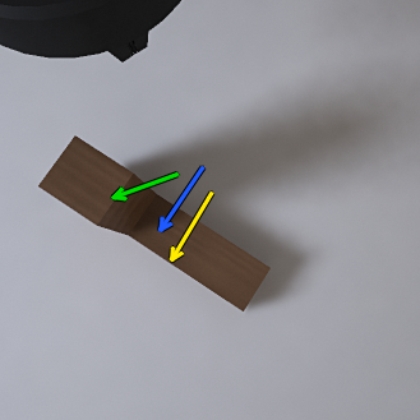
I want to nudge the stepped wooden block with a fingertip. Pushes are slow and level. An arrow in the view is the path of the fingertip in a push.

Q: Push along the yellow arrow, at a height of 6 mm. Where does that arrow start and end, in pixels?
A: From [211, 193] to [172, 259]

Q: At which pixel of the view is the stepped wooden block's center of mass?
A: [134, 209]

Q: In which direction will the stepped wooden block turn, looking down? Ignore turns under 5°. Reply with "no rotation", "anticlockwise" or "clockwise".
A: clockwise
